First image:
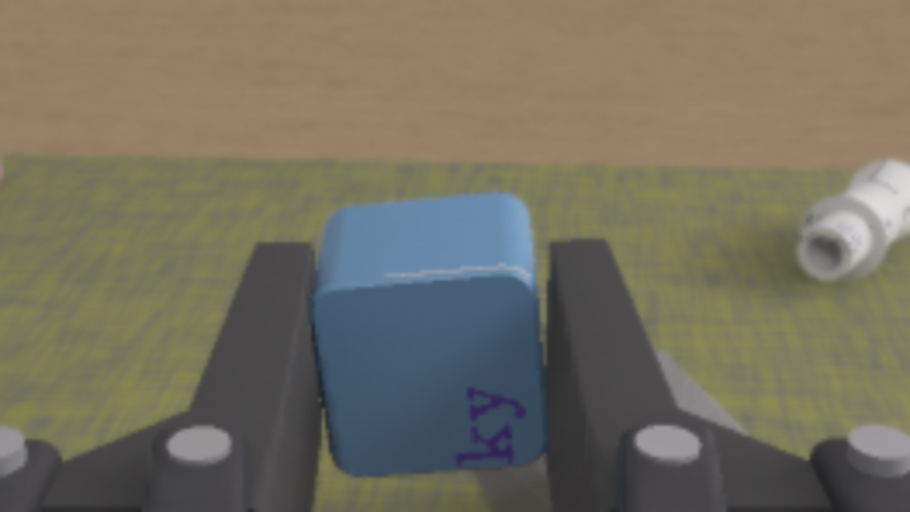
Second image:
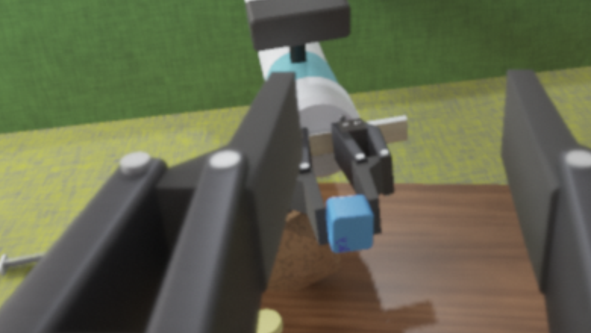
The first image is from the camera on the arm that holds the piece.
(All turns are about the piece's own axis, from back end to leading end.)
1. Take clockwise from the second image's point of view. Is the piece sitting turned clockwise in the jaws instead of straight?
Yes
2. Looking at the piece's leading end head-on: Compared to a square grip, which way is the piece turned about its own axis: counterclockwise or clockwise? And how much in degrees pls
6 degrees clockwise
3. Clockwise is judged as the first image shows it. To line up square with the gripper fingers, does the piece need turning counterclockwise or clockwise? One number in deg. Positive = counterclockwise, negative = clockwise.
-6
